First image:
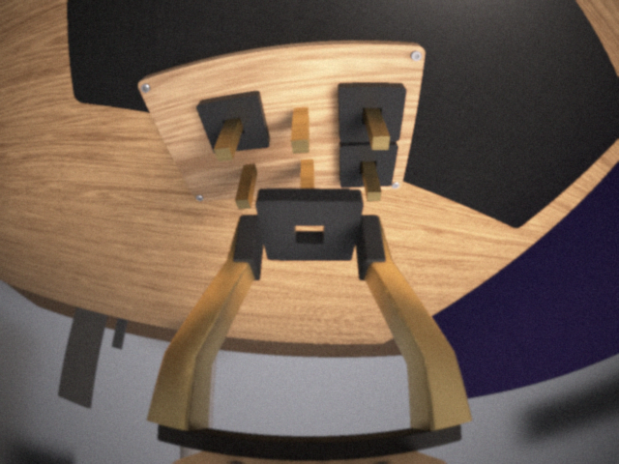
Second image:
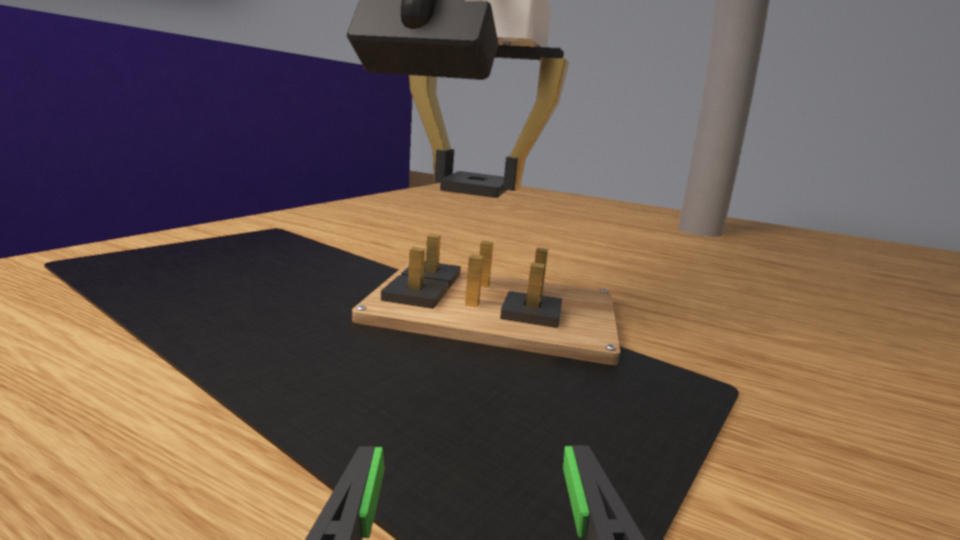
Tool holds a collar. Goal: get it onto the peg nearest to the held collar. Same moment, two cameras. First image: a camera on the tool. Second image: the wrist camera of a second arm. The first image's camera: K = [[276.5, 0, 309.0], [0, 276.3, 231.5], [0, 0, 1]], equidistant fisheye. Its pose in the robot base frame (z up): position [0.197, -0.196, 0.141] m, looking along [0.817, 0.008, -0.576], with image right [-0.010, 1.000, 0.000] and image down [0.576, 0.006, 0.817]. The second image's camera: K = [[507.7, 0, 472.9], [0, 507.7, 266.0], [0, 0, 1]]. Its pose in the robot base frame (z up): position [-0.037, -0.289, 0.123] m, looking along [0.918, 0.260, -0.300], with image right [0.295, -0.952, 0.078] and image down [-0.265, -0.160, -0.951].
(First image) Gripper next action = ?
Swing the collar's back end 3° further from the camera, pivoting on its leading end. Twist it 5° anticlockwise, as seen from its back end. Shift the collar 5.0 mm to the left and 4.5 mm nearer to the camera. Then push it straight on.

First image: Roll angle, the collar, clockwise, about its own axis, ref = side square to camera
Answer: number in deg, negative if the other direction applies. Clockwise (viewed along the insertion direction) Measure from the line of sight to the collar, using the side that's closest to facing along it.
0
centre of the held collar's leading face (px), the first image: (309, 221)
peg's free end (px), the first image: (300, 146)
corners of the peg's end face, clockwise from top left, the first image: (290, 140), (307, 139), (309, 152), (292, 154)
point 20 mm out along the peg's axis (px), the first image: (299, 172)
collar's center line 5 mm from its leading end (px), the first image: (309, 231)
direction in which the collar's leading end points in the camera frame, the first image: [0.01, -0.79, 0.62]
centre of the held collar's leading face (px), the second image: (476, 189)
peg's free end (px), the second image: (476, 256)
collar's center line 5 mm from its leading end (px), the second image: (477, 181)
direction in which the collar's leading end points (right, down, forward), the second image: [-0.07, 0.93, 0.35]
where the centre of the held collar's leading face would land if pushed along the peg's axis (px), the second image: (471, 254)
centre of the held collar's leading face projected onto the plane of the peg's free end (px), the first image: (309, 153)
